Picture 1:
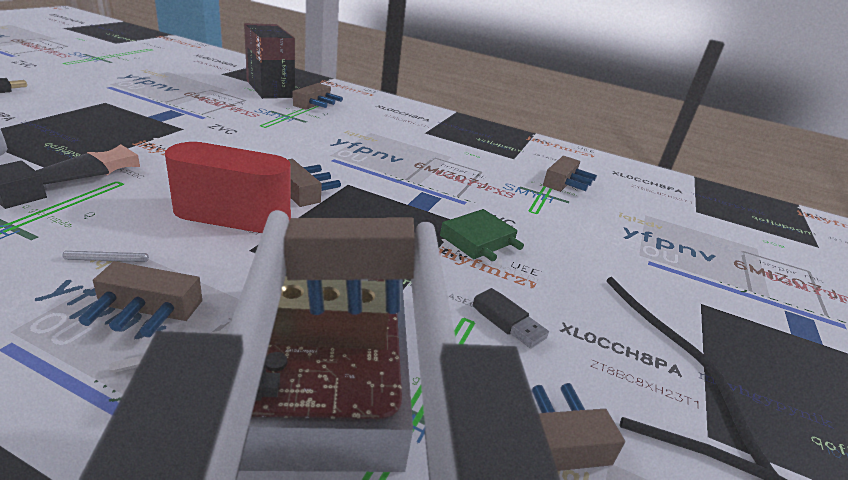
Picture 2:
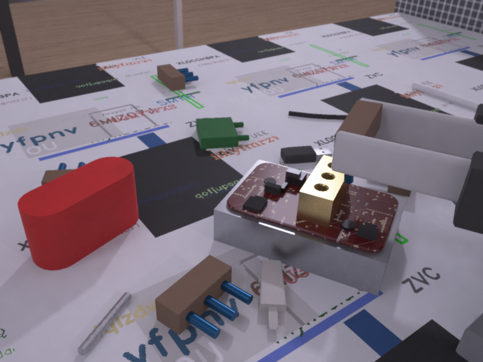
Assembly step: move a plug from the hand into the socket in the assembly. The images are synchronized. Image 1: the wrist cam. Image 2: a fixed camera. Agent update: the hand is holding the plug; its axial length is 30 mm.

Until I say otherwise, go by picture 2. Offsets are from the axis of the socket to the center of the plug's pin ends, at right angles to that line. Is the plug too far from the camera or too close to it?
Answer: Too far from the camera, by 7.1 mm.
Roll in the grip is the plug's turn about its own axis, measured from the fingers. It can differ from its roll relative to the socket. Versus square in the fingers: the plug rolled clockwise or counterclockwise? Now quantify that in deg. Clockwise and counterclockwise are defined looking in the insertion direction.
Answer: Clockwise, 2°
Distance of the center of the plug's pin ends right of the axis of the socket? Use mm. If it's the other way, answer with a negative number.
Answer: 13.0
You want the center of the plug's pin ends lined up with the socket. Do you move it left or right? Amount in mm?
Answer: Left, 13.0 mm
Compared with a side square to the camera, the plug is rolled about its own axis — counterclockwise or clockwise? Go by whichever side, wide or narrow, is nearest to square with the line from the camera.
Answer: Clockwise
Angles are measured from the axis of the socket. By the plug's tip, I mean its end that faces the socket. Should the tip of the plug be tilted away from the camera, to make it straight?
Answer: No
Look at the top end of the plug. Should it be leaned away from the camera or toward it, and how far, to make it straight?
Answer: Away from the camera, 6 degrees
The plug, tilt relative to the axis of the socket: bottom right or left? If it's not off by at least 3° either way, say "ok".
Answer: Right
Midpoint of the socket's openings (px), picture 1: [328, 293]
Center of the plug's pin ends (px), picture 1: [355, 310]
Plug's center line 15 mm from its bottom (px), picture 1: [352, 270]
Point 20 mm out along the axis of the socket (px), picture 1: [330, 244]
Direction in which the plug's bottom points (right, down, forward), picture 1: [-0.02, 0.88, 0.48]
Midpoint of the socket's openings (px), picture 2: [328, 176]
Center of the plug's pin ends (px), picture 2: [355, 168]
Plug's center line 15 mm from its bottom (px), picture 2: [357, 144]
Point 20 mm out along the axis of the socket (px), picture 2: [333, 142]
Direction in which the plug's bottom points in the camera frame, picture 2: [0.07, 0.80, 0.60]
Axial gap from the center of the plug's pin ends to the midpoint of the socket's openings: 3.2 mm
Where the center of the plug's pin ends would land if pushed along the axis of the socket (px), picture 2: [354, 173]
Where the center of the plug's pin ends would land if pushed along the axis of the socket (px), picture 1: [354, 317]
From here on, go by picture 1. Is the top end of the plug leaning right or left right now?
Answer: Left
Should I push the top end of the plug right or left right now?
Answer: Right
